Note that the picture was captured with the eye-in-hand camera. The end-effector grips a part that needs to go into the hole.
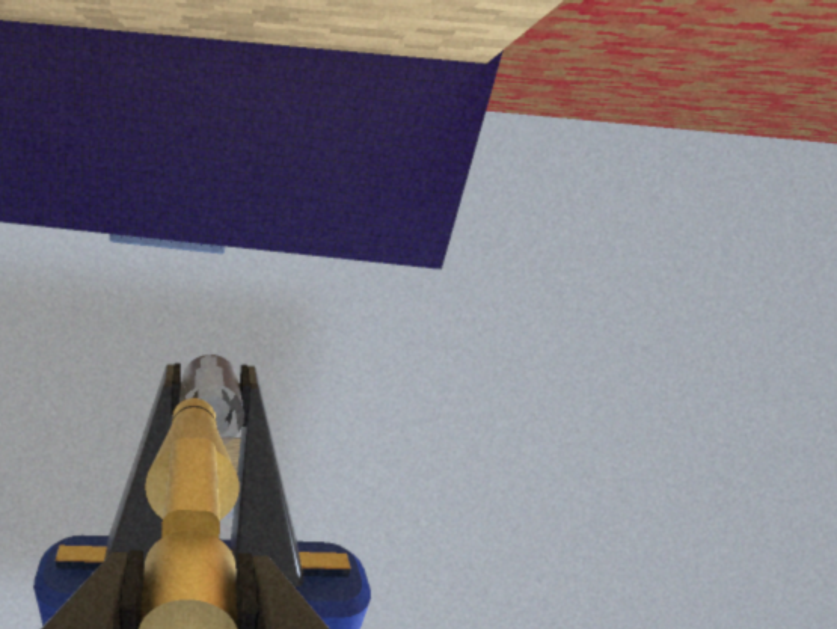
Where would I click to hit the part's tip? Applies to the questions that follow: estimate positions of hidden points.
[194, 418]
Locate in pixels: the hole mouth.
[211, 416]
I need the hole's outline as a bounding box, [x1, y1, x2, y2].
[190, 396, 232, 436]
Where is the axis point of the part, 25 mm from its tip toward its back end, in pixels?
[193, 453]
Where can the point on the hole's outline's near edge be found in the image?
[211, 396]
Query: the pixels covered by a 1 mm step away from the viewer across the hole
3.1
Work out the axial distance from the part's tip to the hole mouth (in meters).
0.0084
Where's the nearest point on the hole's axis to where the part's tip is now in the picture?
[211, 427]
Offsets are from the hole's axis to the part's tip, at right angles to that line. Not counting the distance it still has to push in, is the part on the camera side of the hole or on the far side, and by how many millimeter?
On the camera side, 2.7 mm.
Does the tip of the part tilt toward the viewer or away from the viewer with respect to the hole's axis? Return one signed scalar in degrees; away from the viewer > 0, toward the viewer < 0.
0
